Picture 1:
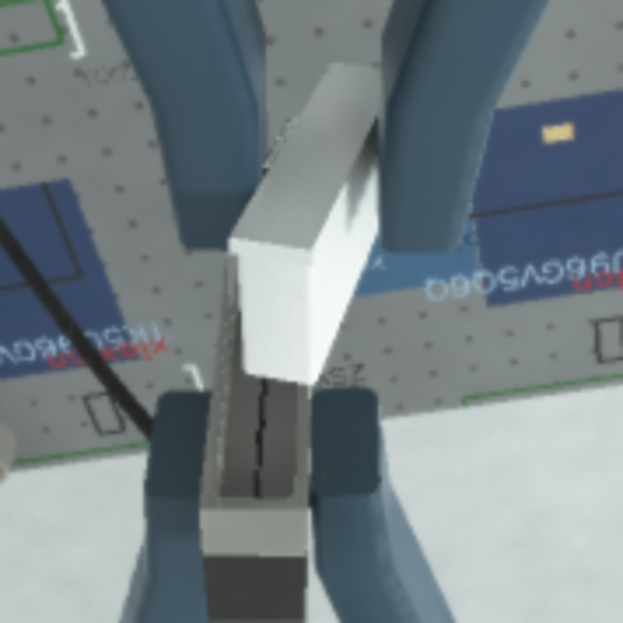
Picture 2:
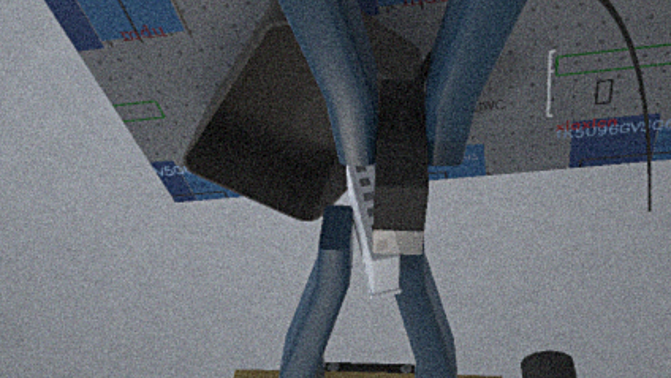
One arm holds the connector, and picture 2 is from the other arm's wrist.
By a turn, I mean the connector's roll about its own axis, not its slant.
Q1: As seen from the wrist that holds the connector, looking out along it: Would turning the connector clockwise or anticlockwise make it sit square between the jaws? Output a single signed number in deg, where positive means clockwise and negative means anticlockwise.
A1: -15
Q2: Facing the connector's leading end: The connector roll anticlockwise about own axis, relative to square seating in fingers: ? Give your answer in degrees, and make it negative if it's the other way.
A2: 15
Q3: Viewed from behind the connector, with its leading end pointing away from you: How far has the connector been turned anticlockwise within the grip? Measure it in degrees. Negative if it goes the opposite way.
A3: -15
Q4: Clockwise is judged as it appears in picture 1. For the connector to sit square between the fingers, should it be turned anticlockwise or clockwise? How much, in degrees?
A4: Anticlockwise, 15 degrees
